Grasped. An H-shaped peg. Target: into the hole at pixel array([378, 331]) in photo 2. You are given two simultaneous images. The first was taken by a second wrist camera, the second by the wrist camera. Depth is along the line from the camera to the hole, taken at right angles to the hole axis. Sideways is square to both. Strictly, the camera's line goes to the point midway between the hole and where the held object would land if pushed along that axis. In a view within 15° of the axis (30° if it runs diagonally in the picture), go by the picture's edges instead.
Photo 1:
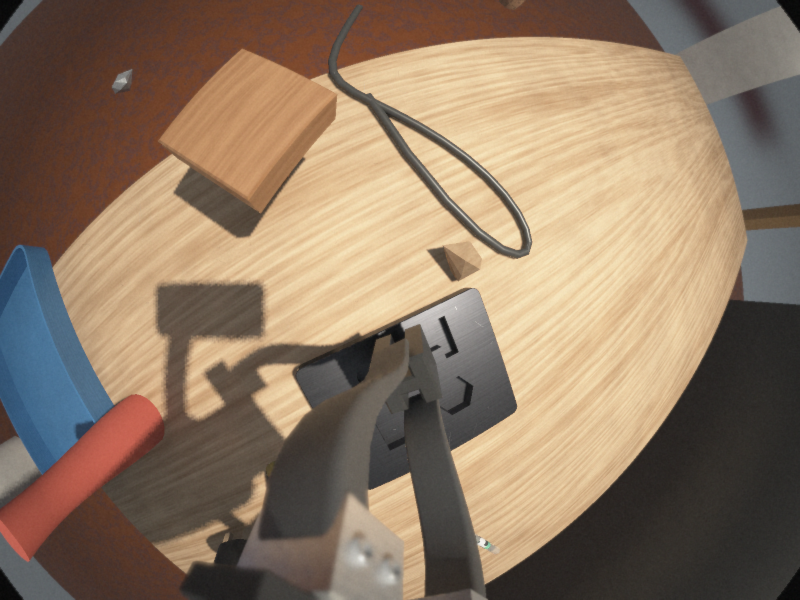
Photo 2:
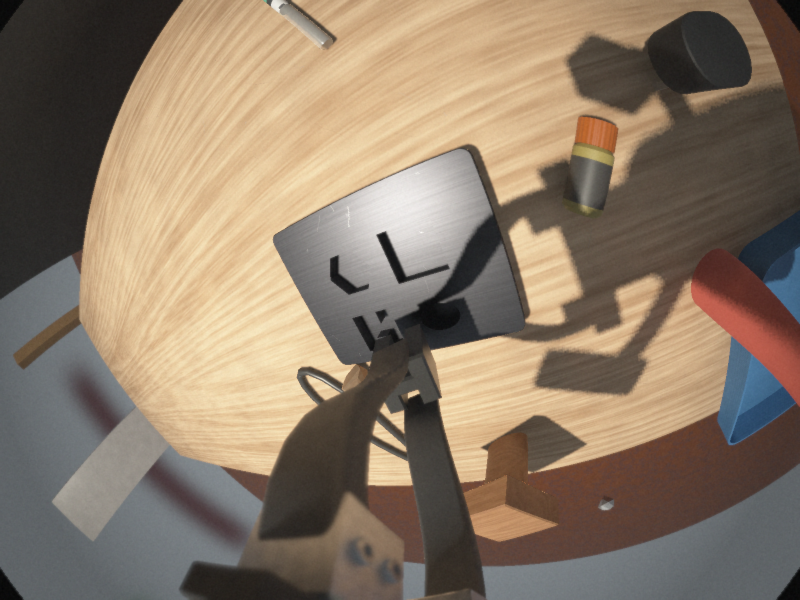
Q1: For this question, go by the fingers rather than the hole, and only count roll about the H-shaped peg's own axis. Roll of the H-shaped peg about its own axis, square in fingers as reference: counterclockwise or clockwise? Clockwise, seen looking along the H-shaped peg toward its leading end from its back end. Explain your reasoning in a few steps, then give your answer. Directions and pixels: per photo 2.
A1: Across its leading end, its midline runs from (387, 357) to (425, 343)
Square in the fingers, that would run from (388, 359) to (424, 342)
So it's rolled about 6° clockwise
So: clockwise

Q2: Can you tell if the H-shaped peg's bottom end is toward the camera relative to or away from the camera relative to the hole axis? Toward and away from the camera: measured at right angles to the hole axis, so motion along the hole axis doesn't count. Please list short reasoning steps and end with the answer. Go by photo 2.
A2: Photo 2: leading end at (406, 350), hole at (378, 331)
Photo 1: leading end at (406, 350), hole at (433, 343)
Let g be the gap along the axis, d the offset away from photo 2's camera, and s the offset to the right in photo 2
s ≈ 19.4 mm
In photo 2 it looks 1.8 mm out along the axis: 0.64 g + 0.77 d - 0.06 s = 1.8
In photo 1 it looks 11.1 mm across the axis (down is positive): -0.99 d + 0.15 s = 11.1
Solving: g = 14.6 mm, d = -8.3 mm
So: toward

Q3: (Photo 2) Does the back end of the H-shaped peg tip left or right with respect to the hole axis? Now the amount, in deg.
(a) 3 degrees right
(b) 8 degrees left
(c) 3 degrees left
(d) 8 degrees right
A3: d

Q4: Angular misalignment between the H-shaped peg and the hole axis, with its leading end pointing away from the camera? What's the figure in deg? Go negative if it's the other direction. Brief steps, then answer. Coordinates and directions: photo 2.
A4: Leading end at (406, 350)
30 mm back along its center line: (406, 378)
If it were straight, that would be at (390, 388)
The difference has a component of 12.9 px toward the camera
At about 1.44 px/mm, that's 12.9 / 1.44 = 9.0 mm
Its back end leans asin(9.0 / 30) = 17° that way, so its leading end points away from the camera
So: 17
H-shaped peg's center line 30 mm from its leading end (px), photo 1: (406, 378)
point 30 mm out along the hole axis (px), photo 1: (452, 354)
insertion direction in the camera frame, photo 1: [-0.22, -0.05, 0.97]
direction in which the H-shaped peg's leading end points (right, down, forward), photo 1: [0.02, -0.28, 0.96]
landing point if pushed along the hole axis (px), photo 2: (412, 336)
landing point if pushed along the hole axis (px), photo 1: (400, 345)
